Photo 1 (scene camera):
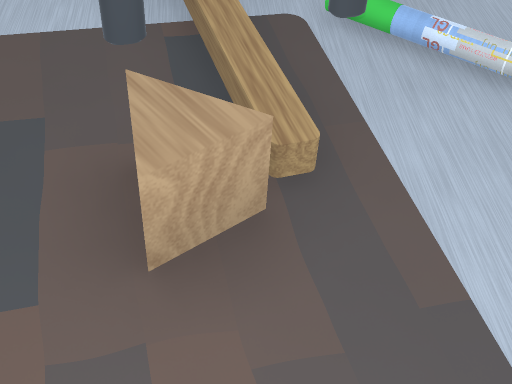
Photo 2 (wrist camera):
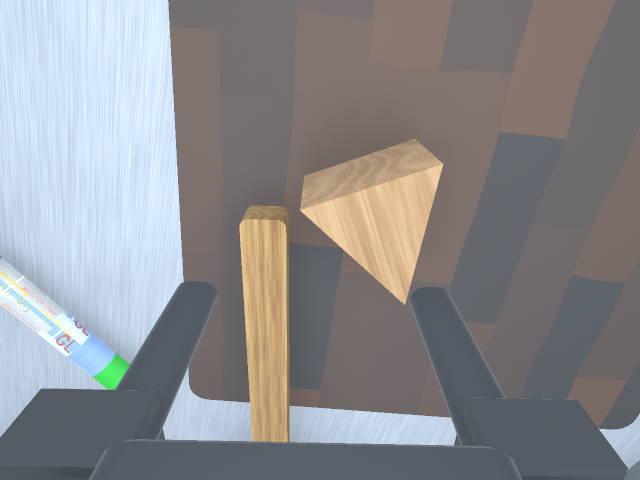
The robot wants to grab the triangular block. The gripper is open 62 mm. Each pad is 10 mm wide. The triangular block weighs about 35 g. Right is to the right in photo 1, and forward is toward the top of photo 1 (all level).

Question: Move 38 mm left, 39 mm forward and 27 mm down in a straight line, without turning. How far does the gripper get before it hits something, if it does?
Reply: All the way
